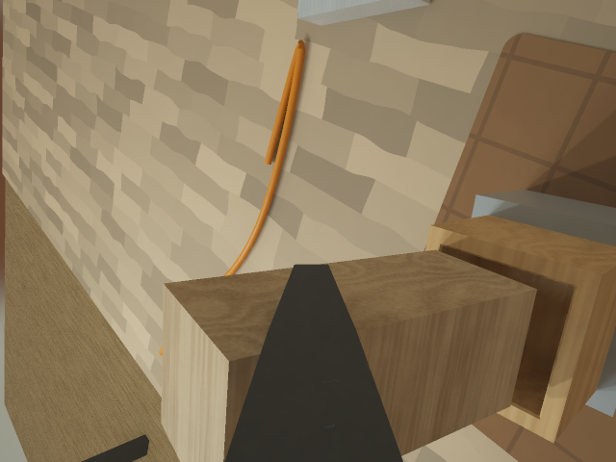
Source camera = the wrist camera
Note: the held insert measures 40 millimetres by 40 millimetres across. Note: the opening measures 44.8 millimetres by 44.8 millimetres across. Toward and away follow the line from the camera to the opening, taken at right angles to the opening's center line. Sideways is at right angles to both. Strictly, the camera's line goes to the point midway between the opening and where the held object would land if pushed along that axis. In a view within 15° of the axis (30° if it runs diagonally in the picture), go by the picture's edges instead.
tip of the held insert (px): [470, 322]
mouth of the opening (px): [487, 326]
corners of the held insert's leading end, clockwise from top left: [435, 249], [537, 289], [510, 406], [419, 348]
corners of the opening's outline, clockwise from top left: [441, 245], [573, 287], [538, 416], [420, 356]
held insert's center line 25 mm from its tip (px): [418, 336]
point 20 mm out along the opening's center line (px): [459, 342]
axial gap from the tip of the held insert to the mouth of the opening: 0.44 cm
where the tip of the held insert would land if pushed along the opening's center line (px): [476, 319]
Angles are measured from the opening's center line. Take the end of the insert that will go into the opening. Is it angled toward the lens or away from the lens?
Toward the lens
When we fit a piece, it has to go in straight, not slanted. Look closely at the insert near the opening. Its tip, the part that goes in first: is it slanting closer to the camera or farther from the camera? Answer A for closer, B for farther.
A
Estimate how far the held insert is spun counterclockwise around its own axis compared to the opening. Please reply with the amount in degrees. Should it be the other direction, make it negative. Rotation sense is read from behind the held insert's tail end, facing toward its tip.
1
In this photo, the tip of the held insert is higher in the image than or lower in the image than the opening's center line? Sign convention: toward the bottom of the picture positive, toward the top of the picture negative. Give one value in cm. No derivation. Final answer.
-0.36
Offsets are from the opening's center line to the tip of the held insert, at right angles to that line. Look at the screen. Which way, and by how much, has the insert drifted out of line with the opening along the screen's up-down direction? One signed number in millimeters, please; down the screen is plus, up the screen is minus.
-3.6 mm
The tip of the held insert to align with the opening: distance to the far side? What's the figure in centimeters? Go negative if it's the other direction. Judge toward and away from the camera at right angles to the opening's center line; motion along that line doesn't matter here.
-0.24
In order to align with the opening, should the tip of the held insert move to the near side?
yes
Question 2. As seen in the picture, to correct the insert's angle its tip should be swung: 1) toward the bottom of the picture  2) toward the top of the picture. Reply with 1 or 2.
2
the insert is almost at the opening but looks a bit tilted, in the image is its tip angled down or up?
its tip is angled down.
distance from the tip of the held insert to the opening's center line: 0.43 cm
